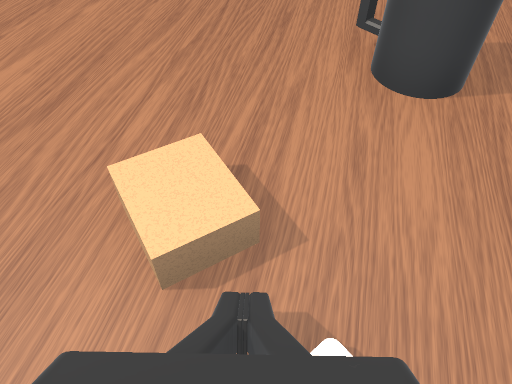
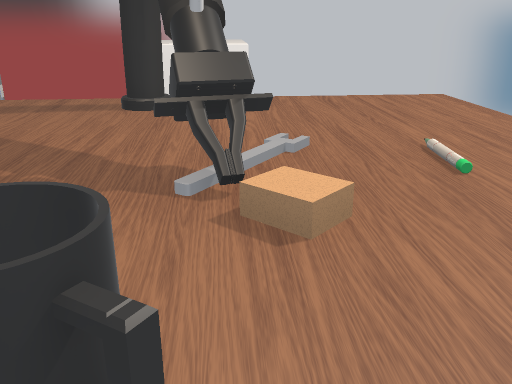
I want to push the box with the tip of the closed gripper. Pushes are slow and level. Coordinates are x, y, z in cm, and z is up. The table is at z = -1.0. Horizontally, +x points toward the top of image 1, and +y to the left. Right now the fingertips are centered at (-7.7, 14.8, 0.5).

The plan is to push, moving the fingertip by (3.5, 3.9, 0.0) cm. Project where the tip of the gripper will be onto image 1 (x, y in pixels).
(169, 243)

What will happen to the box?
It slides, and turns clockwise by about 20° (seen from above).
